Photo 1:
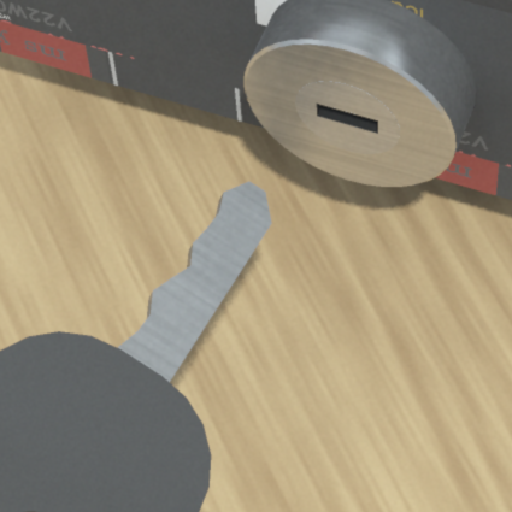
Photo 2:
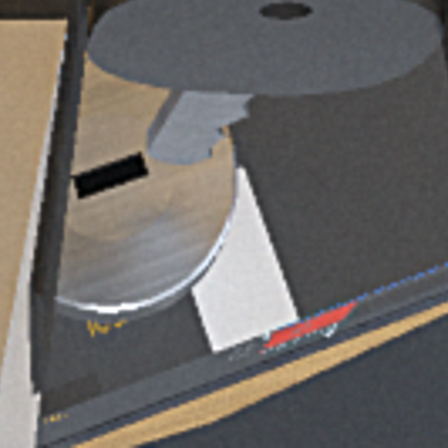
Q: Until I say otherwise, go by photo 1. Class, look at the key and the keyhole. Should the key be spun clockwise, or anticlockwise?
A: anticlockwise
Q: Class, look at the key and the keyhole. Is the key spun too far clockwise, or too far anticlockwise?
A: clockwise
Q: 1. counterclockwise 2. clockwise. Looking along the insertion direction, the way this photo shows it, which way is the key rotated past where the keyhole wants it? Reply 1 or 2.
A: 2
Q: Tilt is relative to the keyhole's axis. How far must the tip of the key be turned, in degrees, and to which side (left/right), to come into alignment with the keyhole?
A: 7.0 degrees, left
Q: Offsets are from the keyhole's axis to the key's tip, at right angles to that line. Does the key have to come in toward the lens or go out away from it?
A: out
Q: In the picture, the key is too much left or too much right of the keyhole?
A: Too much left
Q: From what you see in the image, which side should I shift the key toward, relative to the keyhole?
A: The right
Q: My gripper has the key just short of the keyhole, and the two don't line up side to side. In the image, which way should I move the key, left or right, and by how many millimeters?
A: Right, 6 mm
